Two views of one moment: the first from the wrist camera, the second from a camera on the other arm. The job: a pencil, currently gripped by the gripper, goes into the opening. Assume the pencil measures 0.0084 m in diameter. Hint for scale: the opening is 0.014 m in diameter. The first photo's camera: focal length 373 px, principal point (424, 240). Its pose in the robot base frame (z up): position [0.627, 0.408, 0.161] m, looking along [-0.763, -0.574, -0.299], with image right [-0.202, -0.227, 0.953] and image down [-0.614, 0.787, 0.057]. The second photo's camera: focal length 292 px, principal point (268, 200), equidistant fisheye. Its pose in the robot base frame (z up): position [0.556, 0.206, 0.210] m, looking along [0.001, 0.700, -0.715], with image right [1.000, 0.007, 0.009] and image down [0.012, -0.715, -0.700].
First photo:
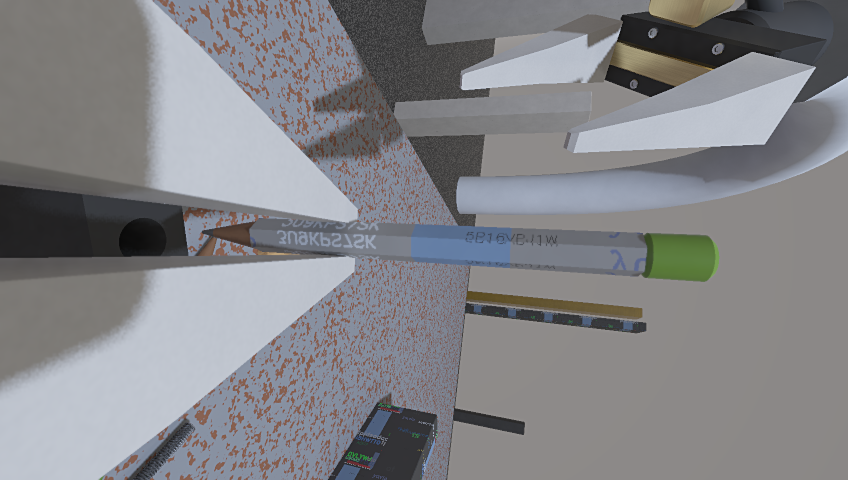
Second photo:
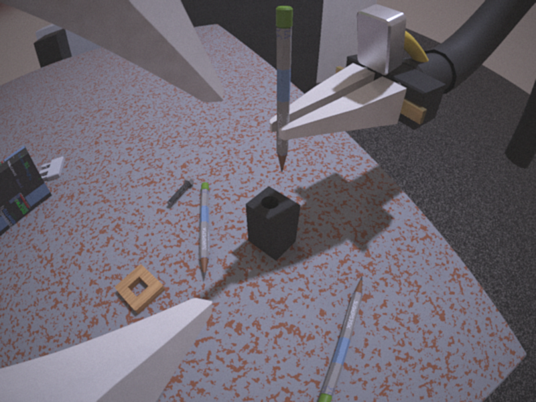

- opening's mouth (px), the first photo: (144, 241)
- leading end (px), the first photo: (203, 232)
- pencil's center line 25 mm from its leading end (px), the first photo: (287, 236)
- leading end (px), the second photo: (281, 171)
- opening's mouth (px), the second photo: (270, 202)
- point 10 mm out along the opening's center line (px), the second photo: (270, 193)
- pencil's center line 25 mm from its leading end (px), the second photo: (282, 143)
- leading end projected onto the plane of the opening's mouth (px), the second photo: (280, 201)
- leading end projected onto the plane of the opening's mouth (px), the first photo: (119, 226)
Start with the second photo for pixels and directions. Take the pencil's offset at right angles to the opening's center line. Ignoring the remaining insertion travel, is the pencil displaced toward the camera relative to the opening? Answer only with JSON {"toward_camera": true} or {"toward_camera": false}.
{"toward_camera": false}
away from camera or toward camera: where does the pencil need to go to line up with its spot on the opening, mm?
toward camera, 1 mm
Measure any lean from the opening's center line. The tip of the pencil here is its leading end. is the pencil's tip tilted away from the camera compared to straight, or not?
yes
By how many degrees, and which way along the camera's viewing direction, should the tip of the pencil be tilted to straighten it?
2° toward the camera
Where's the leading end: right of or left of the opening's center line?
right
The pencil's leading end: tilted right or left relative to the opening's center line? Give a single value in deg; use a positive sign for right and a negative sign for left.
+1
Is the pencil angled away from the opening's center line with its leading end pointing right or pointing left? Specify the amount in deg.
1° right
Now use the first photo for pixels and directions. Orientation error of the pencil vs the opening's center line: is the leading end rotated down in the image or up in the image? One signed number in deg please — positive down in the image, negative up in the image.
+1
